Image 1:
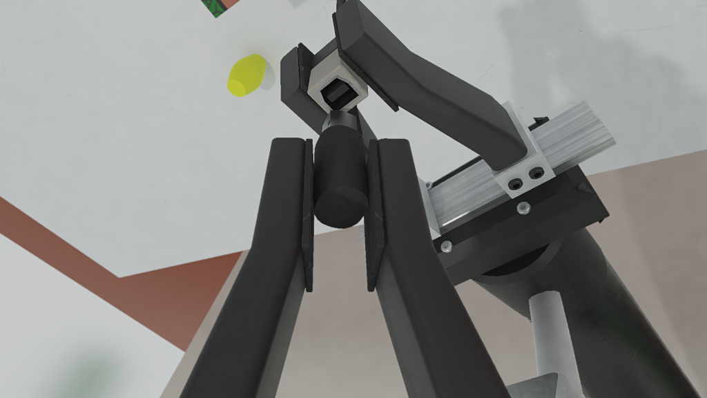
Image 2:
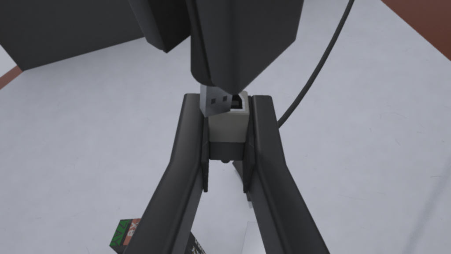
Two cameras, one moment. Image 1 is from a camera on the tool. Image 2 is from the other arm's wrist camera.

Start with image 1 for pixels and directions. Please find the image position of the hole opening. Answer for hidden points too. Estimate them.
x=337, y=94
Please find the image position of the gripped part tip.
x=338, y=122
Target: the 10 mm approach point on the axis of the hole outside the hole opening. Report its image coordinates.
x=337, y=113
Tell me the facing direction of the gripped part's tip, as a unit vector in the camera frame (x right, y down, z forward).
[-0.03, -0.64, 0.77]
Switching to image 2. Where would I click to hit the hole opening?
x=228, y=100
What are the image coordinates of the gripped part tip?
x=213, y=107
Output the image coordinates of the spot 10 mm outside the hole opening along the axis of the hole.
x=230, y=74
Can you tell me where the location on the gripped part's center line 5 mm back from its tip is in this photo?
x=213, y=93
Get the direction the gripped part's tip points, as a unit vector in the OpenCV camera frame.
[-0.08, 0.71, 0.70]
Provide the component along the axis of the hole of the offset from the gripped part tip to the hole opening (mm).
2.2 mm
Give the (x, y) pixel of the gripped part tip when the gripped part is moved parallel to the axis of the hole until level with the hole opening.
x=212, y=112
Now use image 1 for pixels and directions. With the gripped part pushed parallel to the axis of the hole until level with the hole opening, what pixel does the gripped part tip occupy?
x=338, y=118
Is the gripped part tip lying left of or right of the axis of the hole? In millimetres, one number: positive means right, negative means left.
0.4
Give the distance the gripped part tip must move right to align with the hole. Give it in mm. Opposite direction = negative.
-0.4
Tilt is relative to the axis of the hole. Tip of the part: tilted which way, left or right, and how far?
2.3° to the left
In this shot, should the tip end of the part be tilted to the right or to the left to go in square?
It should be tilted to the right.
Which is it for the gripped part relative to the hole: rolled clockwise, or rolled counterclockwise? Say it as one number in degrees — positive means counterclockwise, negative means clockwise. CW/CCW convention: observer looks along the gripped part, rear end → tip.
24.2
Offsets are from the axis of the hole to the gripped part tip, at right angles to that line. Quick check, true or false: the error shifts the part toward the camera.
False
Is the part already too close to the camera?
No
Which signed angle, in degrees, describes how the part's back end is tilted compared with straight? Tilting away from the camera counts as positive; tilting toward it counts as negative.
-1.9°
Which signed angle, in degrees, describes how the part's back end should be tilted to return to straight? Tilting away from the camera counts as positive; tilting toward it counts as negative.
+1.9°
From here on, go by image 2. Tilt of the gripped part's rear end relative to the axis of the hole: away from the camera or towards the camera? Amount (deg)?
Towards, 0.2 degrees
